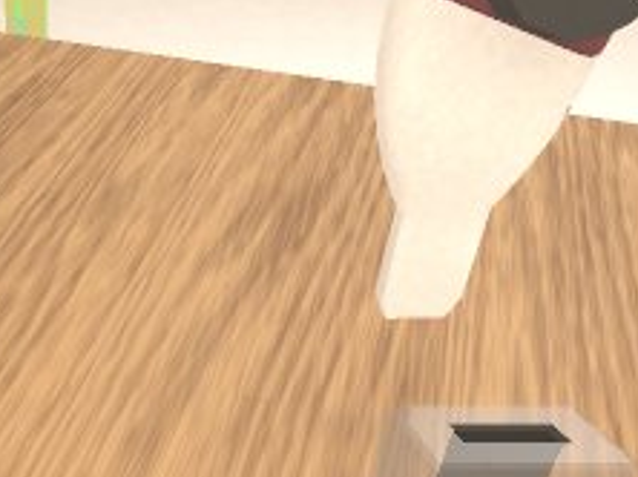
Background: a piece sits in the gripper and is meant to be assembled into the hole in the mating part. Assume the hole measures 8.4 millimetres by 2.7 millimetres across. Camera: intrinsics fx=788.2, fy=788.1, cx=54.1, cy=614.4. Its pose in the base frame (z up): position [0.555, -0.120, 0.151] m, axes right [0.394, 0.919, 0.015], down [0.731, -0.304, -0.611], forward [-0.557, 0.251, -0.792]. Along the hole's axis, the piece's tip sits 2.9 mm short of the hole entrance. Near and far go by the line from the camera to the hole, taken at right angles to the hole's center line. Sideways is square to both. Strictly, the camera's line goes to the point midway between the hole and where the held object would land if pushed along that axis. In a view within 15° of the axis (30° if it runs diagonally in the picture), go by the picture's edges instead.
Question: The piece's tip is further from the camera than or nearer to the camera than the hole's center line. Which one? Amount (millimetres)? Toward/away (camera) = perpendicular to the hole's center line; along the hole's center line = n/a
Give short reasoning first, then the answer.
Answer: Tip at (412, 314), hole at (509, 433)
Gap along the axis ≈ 2.9 mm
Pushed straight in, it lands at (404, 341)
Its miss has a component of 70.7 px further from the camera
Scale that way ≈ 4.07 px/mm
Offset = 70.7 / 4.07 = 17.4 mm
So: 17.4 mm further

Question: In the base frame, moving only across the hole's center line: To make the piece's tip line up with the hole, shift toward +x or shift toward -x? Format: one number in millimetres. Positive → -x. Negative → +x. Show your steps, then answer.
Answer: Move to the right ≈ 11.5 mm, along [0.77, 0.63, 0.11]
Move further from the camera ≈ -17.4 mm, along [-0.61, 0.77, -0.18]
x: 11.5 × 0.77 + -17.4 × -0.61 = 19.5 mm
So: -19.5

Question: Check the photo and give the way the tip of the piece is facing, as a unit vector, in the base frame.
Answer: [0.16, -0.02, -0.99]

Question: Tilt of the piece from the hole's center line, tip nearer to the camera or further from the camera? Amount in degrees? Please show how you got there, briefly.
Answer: If it were straight, the piece would be seen about 72° from end-on
It's seen about 68° from end-on
Its tail end leans 72 - 68 = 4° nearer to the camera, so its tip points further from the camera
So: 4° further

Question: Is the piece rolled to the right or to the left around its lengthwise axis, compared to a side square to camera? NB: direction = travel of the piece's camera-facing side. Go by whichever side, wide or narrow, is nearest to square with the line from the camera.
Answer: Right

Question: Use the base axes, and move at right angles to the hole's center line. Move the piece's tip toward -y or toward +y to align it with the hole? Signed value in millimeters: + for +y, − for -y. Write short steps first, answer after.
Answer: Move to the right ≈ 11.5 mm, along [0.77, 0.63, 0.11]
Move further from the camera ≈ -17.4 mm, along [-0.61, 0.77, -0.18]
y: 11.5 × 0.63 + -17.4 × 0.77 = -6.2 mm
So: -6.2

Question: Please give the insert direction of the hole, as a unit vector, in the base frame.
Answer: [0.20, -0.07, -0.98]

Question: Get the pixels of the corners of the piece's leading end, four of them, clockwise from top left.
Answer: (381, 311), (438, 309), (444, 316), (386, 318)

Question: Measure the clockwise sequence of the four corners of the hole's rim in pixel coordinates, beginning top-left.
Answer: (454, 425), (549, 425), (565, 440), (467, 440)

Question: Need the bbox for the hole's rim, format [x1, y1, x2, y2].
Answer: [454, 425, 565, 440]

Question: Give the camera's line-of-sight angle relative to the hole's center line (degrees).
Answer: 67

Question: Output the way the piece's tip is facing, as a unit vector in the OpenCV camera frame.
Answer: [0.03, 0.72, 0.69]

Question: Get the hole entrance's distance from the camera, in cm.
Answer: 8.0 cm

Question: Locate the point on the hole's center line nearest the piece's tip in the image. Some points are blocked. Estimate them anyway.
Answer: (522, 401)
